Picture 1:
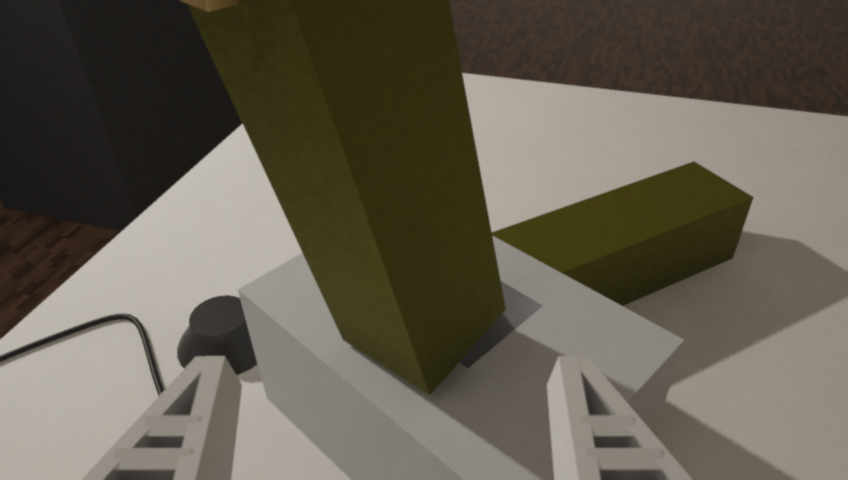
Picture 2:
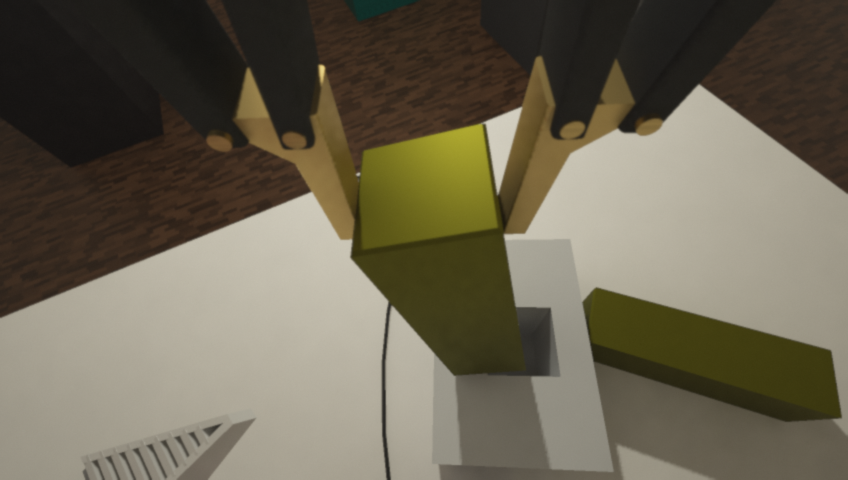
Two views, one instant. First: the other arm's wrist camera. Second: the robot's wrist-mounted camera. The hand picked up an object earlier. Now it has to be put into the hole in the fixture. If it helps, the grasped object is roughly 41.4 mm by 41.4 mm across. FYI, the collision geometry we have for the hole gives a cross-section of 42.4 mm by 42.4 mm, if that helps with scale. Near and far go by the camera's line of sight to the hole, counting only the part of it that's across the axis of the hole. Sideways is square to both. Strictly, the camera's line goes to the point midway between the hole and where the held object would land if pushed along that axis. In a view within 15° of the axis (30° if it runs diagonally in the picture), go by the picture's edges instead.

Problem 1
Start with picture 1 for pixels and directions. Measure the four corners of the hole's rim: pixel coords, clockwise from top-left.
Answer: (383, 309), (459, 256), (543, 305), (467, 368)
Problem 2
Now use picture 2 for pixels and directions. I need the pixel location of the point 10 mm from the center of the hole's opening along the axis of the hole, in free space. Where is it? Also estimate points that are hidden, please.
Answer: (522, 335)
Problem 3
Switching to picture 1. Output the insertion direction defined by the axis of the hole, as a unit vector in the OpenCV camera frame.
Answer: [0.02, 0.79, 0.62]
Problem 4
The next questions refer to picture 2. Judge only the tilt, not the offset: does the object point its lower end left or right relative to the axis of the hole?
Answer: right
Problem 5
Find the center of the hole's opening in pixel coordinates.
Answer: (520, 340)
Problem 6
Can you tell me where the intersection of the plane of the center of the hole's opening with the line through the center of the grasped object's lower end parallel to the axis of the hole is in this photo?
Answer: (485, 341)
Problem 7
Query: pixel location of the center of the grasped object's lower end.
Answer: (485, 338)
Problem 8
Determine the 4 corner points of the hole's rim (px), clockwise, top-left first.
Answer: (484, 307), (550, 307), (560, 376), (487, 375)
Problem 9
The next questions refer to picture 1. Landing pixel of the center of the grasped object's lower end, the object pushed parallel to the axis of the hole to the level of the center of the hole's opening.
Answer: (424, 339)
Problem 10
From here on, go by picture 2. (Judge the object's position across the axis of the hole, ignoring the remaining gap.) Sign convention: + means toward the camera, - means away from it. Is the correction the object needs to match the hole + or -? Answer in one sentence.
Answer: The correction is -.
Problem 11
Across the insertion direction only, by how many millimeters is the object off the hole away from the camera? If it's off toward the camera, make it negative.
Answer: -10.5 mm
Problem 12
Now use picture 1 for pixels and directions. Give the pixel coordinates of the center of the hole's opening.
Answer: (463, 307)
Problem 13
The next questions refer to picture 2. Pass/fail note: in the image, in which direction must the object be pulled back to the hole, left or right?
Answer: Right
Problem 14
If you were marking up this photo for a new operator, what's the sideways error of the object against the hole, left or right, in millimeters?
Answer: Left, 19.0 mm
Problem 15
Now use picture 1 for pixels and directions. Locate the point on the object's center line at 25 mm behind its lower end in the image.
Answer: (408, 279)
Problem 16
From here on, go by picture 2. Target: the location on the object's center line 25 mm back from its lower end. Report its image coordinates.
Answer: (479, 324)
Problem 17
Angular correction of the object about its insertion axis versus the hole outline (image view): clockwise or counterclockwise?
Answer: clockwise
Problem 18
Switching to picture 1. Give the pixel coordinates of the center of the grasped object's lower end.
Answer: (424, 327)
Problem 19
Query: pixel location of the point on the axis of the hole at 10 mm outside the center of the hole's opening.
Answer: (463, 287)
